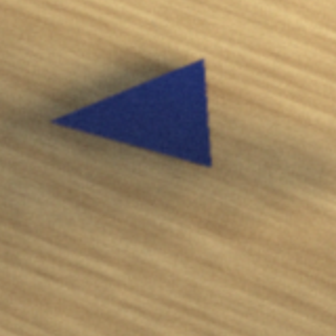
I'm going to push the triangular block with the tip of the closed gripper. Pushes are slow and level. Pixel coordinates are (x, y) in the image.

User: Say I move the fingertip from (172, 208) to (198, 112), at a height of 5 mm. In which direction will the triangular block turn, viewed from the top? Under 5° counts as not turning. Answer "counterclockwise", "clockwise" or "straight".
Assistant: counterclockwise

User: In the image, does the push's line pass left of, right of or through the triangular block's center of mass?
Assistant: Right of it

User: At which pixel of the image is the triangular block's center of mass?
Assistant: (155, 116)

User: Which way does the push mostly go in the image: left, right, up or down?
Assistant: up
